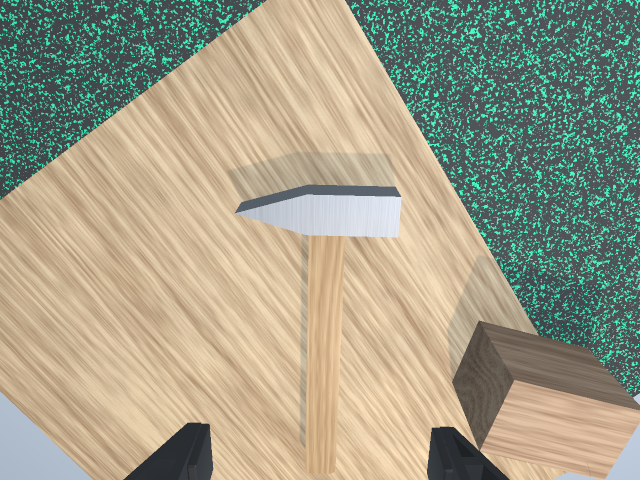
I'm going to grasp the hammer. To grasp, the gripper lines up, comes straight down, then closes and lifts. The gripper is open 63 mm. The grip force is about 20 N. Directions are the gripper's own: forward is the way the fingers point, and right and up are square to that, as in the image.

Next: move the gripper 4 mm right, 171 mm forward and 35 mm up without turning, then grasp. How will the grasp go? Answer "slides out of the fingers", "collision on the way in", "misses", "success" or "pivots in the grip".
collision on the way in
